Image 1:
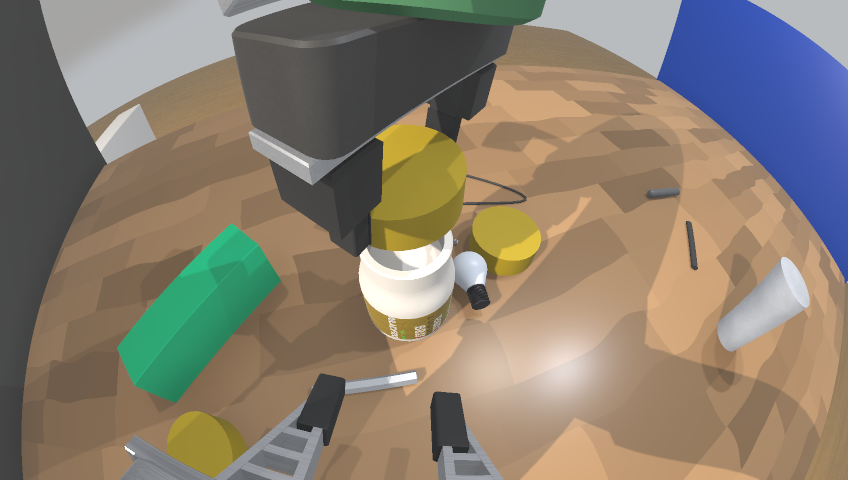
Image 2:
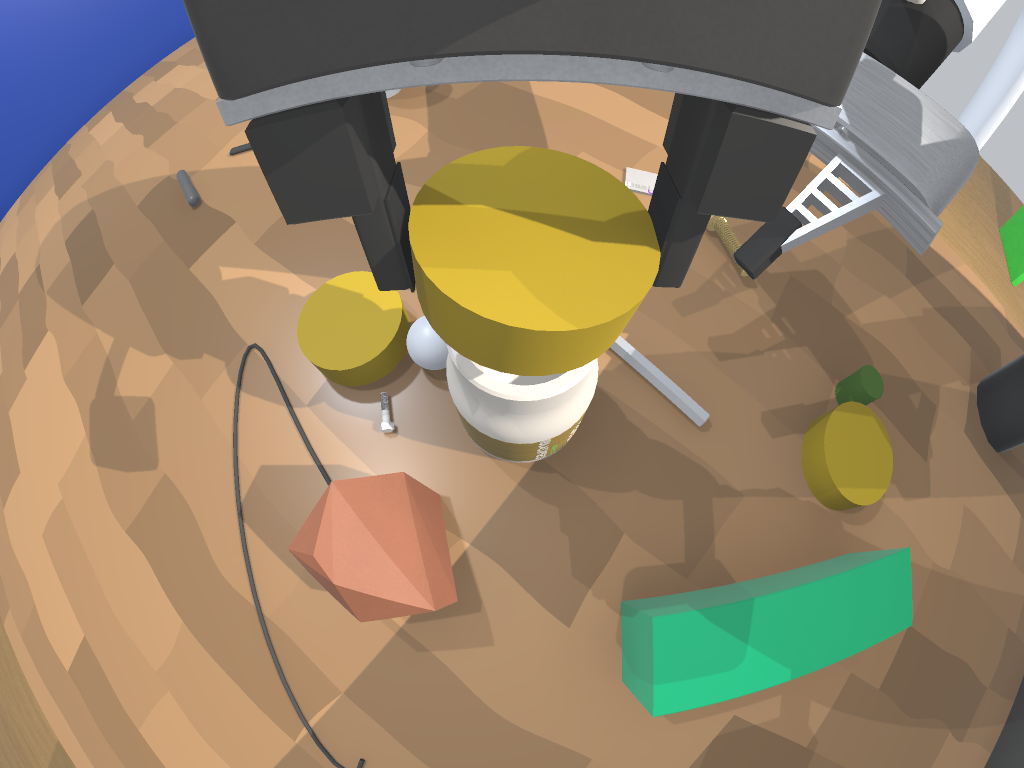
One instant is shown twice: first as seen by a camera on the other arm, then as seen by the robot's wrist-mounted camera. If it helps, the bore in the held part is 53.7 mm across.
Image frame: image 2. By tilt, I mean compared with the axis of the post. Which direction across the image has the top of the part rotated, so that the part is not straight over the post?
Right
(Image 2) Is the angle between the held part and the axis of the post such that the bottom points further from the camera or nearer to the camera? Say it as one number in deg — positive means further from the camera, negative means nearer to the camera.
-1.5
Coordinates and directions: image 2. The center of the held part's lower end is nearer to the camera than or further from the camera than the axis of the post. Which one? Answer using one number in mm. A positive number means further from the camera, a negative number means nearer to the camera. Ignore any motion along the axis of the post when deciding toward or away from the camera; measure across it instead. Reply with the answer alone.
-1.3
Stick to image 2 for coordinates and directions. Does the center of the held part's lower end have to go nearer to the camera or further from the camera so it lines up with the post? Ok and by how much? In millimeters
Further, 1.3 mm
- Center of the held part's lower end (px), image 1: (401, 198)
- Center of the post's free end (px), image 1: (405, 237)
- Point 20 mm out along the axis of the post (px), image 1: (403, 211)
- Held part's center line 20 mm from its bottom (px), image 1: (397, 167)
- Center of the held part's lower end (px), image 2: (526, 276)
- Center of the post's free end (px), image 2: (524, 324)
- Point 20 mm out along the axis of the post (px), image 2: (525, 289)
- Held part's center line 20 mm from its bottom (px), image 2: (537, 224)
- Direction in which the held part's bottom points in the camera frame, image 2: [-0.11, 0.38, 0.92]
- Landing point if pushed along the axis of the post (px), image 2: (524, 327)
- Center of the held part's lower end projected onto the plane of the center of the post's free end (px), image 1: (403, 236)
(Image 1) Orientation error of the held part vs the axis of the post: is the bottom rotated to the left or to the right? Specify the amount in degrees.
Right, 2.9 degrees
